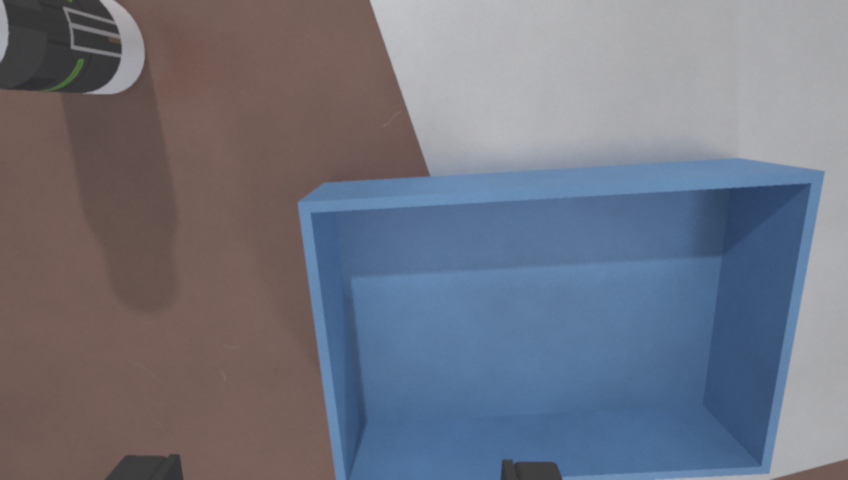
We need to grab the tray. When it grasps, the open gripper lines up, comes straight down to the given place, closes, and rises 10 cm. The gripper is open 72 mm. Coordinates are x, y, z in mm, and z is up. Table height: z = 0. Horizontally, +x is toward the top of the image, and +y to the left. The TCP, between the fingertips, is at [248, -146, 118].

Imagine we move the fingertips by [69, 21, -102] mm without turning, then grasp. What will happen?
The fingers miss it, and close on air.
